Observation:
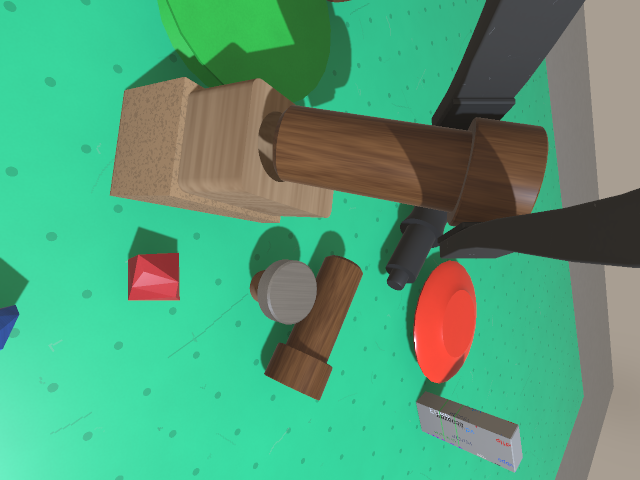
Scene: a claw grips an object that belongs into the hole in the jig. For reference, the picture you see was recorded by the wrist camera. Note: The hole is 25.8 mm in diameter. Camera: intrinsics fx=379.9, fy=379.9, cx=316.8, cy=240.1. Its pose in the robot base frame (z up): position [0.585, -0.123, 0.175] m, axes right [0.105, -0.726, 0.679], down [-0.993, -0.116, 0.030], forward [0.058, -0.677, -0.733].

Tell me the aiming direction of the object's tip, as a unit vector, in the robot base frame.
[0.12, 0.59, -0.80]
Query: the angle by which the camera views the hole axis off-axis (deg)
54 degrees
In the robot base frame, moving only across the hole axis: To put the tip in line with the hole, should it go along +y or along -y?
-y
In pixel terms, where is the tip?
(283, 142)
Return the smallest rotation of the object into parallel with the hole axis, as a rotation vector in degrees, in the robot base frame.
[-19, 7, 2]
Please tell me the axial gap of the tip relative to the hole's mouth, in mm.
8.9 mm
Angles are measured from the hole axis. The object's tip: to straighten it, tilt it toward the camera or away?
Away, by 16°.
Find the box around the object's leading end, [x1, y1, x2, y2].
[272, 110, 294, 173]
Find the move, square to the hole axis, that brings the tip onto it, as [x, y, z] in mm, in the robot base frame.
[2.1, -9.1, -2.8]
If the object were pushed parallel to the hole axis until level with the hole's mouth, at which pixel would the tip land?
(263, 144)
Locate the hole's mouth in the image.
(279, 147)
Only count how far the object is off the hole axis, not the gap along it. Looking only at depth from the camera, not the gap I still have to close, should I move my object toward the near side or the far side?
Toward the far side.
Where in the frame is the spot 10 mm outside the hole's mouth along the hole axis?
(302, 145)
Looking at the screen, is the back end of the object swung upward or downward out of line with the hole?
downward
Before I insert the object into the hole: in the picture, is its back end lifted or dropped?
Dropped
